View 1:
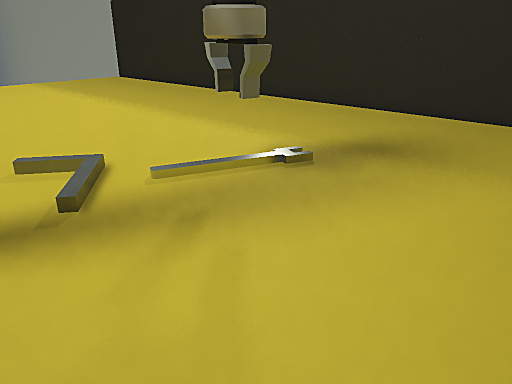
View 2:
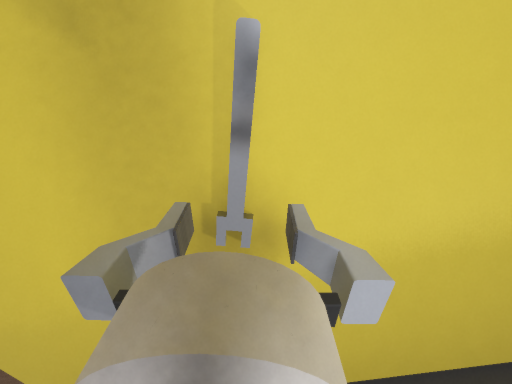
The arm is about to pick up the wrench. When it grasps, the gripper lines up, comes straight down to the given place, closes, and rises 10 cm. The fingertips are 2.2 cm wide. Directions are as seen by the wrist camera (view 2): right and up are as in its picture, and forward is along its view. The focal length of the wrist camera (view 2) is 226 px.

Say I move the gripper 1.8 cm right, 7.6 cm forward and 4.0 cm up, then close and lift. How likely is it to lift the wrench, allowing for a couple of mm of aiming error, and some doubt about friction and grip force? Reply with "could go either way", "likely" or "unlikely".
unlikely
